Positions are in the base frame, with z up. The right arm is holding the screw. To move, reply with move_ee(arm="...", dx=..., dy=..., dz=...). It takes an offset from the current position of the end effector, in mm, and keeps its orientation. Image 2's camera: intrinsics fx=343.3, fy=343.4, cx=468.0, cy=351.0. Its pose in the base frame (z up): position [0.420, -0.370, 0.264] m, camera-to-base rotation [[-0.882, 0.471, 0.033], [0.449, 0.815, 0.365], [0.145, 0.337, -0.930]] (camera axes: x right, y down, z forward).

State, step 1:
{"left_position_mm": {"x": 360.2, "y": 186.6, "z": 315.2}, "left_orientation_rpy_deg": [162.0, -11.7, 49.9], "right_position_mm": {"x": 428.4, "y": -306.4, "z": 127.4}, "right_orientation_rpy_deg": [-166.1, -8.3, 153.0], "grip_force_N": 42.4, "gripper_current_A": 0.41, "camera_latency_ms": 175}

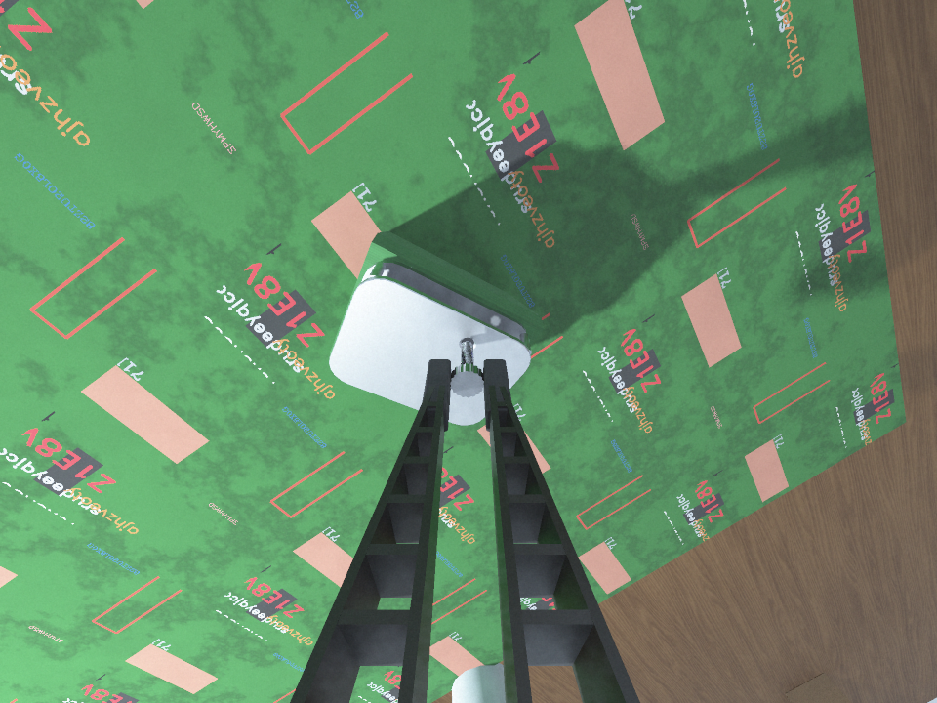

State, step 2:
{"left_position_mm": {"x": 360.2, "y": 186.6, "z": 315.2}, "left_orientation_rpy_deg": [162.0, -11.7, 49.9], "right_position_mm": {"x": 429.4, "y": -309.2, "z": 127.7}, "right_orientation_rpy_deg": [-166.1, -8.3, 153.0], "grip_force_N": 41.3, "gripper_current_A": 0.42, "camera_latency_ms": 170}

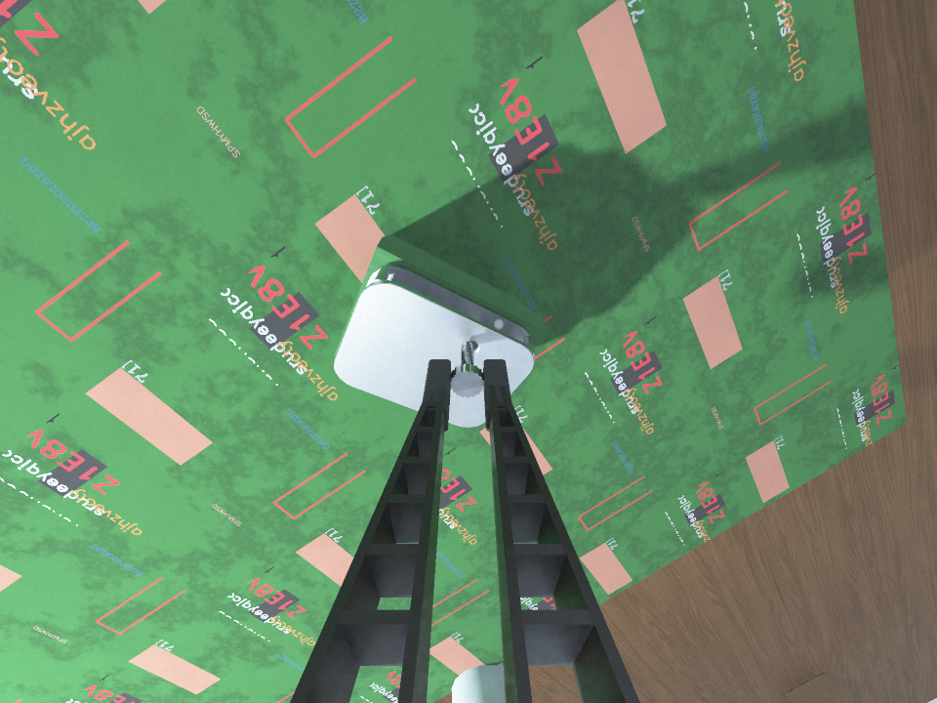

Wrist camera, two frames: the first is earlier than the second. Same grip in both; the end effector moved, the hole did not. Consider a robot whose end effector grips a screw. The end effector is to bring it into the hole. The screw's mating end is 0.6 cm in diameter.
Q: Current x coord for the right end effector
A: 429.4
